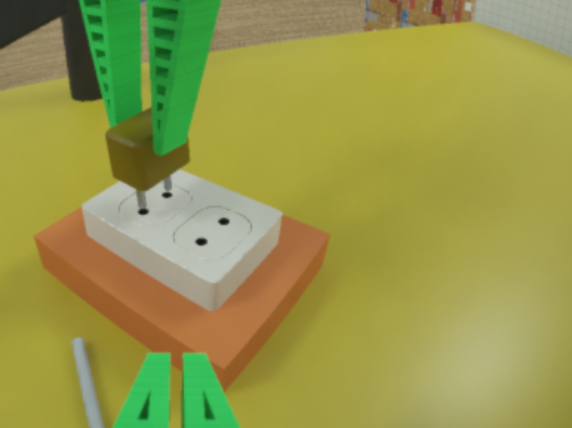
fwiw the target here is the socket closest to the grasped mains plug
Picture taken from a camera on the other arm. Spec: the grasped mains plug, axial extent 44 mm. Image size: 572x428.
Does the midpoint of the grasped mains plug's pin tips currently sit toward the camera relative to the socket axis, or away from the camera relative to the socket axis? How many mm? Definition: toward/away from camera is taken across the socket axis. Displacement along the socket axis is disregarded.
6 mm toward

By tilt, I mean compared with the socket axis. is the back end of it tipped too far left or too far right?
left

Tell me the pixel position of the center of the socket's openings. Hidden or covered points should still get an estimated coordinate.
[155, 203]

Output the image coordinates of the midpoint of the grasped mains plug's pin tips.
[155, 197]

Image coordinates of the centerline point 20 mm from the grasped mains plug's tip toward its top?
[151, 165]

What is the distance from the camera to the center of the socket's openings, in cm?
23.0 cm

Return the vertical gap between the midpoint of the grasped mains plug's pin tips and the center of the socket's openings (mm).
8

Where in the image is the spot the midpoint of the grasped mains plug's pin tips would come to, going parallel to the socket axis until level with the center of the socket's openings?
[156, 209]
